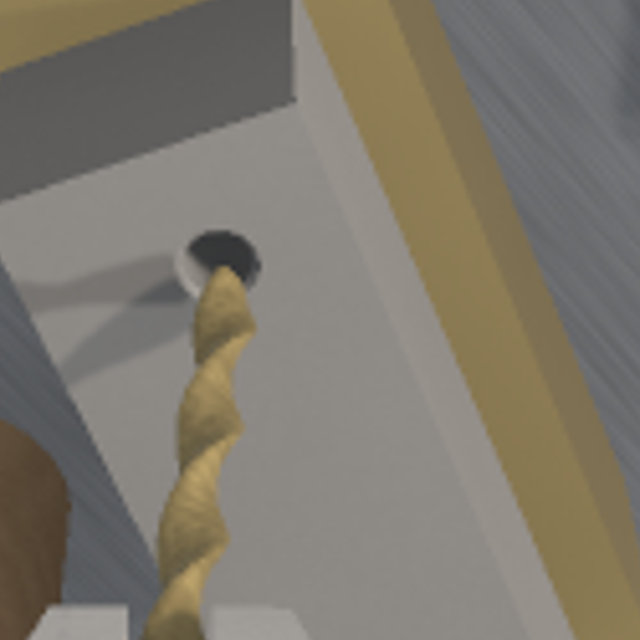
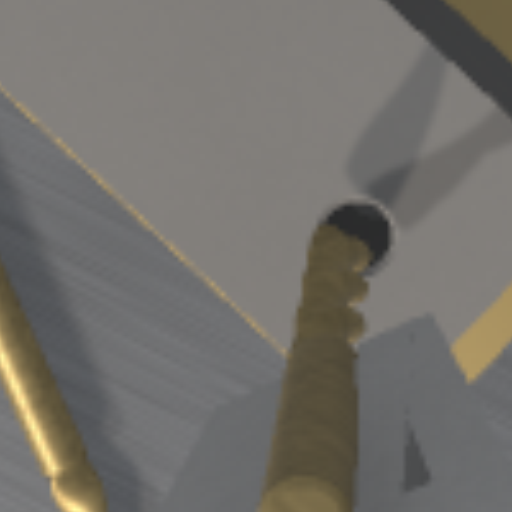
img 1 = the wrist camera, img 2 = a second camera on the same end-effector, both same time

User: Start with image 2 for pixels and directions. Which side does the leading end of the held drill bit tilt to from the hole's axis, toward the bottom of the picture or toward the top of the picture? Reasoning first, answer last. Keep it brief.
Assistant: Leading end at (340, 247)
50 mm back along its center line: (315, 444)
If it were straight, that would be at (239, 492)
The difference has a component of 49.7 px toward the top of the picture
At about 20.25 px/mm, that's 49.7 / 20.25 = 2.5 mm
Its tail end leans asin(2.5 / 50) = 3° that way, so its leading end points toward the bottom of the picture
Answer: down
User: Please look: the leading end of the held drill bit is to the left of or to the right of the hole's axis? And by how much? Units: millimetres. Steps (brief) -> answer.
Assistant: Leading end at (340, 247), hole at (357, 236)
Gap along the axis ≈ 2.7 mm
Pushed straight in, it lands at (344, 238)
Its miss has a component of 13.0 px left
Scale that way ≈ 14.6 px/mm
Offset = 13.0 / 14.6 = 0.9 mm
Answer: 0.9 mm left
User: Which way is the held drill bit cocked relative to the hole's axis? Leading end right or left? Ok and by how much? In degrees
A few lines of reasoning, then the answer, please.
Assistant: Leading end at (340, 247)
50 mm back along its center line: (315, 444)
If it were straight, that would be at (239, 492)
The difference has a component of 74.9 px right
At about 20.43 px/mm, that's 74.9 / 20.43 = 3.7 mm
Its tail end leans asin(3.7 / 50) = 4° that way, so its leading end points left
Answer: 4° left
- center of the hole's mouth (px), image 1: (217, 266)
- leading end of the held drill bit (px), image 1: (230, 292)
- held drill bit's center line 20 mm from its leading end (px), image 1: (201, 482)
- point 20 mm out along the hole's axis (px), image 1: (217, 449)
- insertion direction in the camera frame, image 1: [0.01, -0.46, 0.89]
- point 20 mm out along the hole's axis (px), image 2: (327, 313)
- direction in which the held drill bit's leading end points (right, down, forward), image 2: [0.02, 0.00, 1.00]
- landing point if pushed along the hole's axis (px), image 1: (230, 269)
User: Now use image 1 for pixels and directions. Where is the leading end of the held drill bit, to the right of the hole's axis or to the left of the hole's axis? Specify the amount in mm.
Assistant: 0.9 mm right
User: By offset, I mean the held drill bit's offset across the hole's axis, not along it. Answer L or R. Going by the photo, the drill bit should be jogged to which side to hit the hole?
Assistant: L
